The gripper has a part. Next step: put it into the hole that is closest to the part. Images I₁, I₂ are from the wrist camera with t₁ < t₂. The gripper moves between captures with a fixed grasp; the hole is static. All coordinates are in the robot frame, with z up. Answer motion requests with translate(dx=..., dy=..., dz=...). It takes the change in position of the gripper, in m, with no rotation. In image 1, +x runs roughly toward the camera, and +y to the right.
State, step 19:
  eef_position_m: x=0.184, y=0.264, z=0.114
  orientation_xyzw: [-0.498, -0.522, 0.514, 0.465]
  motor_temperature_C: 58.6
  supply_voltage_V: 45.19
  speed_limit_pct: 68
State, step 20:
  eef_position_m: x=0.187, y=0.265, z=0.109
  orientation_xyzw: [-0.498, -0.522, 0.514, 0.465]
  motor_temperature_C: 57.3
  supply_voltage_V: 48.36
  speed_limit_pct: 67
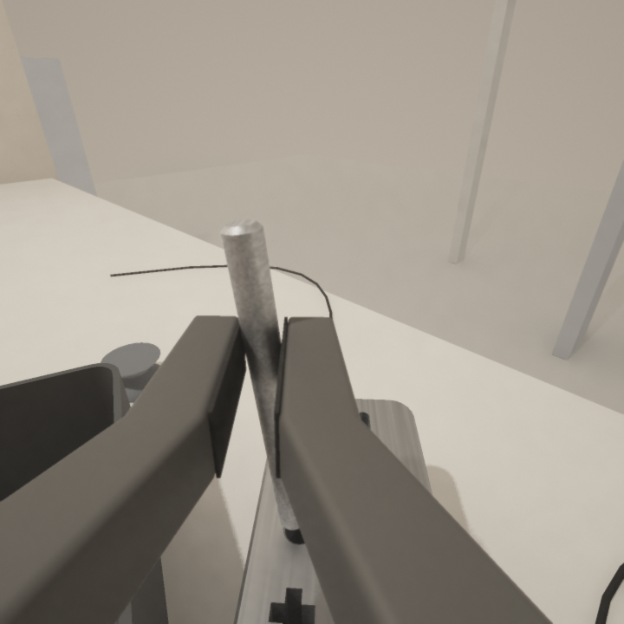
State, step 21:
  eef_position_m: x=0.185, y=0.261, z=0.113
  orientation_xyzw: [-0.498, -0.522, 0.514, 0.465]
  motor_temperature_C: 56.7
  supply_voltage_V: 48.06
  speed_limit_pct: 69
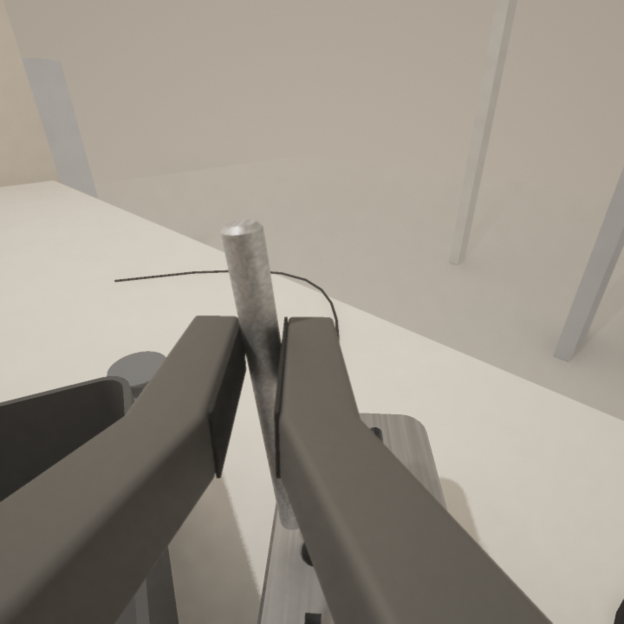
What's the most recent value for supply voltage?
48.06 V

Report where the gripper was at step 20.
x=0.187, y=0.265, z=0.109
